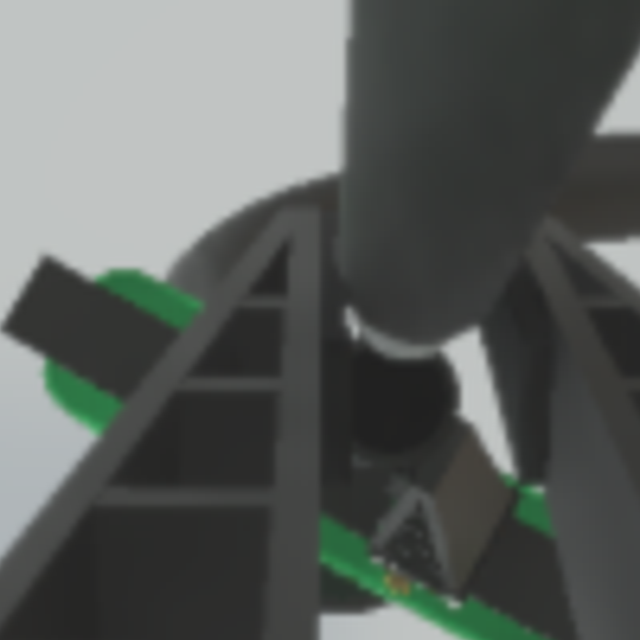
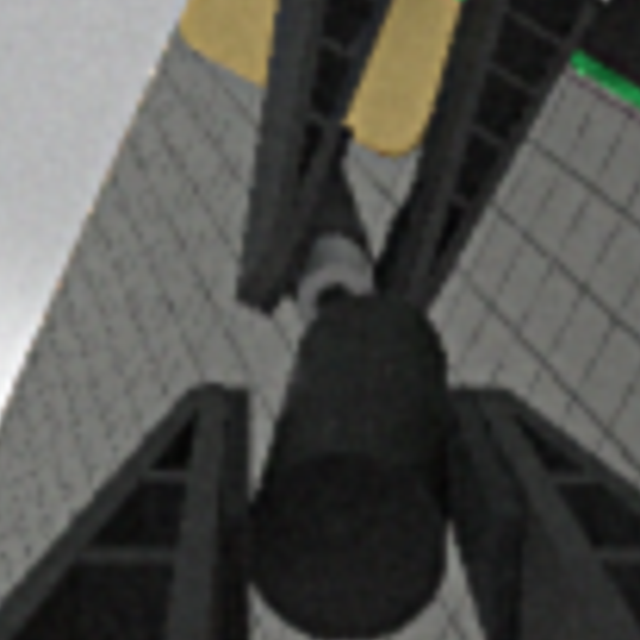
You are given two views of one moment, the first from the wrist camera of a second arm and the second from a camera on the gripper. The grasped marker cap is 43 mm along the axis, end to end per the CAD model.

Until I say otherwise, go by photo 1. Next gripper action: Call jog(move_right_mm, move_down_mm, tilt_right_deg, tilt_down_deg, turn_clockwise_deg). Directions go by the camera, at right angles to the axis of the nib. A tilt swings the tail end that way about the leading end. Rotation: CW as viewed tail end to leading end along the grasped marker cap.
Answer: jog(0.0, -3.2, 4, 5, 0)
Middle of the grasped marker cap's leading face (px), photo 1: (390, 397)
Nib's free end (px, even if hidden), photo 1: (403, 322)
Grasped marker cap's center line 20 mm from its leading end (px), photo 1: (371, 402)
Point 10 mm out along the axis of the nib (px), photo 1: (398, 339)
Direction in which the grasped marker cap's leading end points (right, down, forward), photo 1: [0.07, -0.11, -0.99]
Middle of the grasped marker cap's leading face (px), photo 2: (371, 367)
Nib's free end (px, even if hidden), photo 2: (340, 327)
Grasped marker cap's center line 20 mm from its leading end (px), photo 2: (361, 438)
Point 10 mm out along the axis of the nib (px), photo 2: (344, 349)
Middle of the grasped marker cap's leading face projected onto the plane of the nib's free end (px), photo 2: (355, 301)
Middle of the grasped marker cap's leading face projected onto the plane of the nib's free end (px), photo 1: (403, 360)

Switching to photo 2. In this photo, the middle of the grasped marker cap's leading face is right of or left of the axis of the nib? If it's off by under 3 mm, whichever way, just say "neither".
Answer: neither

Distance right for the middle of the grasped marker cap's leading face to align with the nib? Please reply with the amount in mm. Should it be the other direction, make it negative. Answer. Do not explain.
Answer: -1.6
